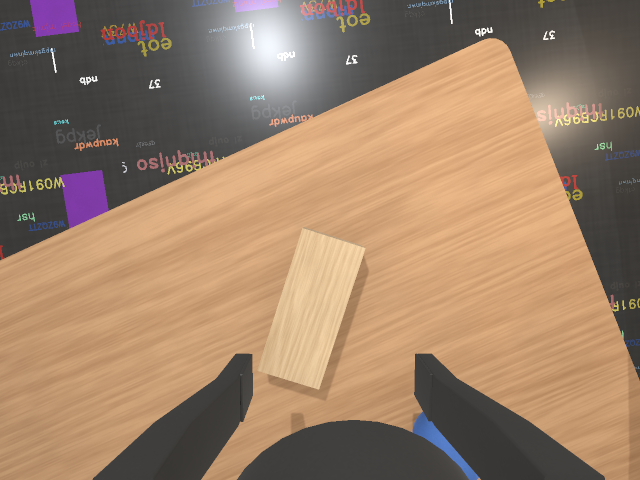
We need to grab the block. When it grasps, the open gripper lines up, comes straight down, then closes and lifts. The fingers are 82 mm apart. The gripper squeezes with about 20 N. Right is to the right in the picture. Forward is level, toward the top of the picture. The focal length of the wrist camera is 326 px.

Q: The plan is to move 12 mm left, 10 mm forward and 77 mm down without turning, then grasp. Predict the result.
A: The fingers miss it, and close on air.
